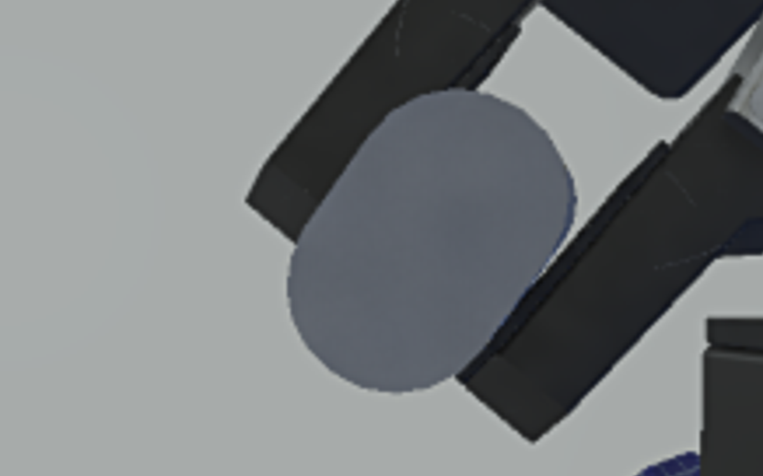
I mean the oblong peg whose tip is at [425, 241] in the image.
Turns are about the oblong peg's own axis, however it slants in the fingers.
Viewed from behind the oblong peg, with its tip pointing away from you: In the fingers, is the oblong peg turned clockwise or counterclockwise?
clockwise
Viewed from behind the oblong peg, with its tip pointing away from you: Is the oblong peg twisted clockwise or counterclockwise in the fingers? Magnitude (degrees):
clockwise, 5 degrees
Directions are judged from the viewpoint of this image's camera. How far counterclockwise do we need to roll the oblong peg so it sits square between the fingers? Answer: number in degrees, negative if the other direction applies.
-5
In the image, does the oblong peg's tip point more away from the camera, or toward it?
toward
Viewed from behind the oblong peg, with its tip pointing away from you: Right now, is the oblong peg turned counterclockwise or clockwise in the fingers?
clockwise
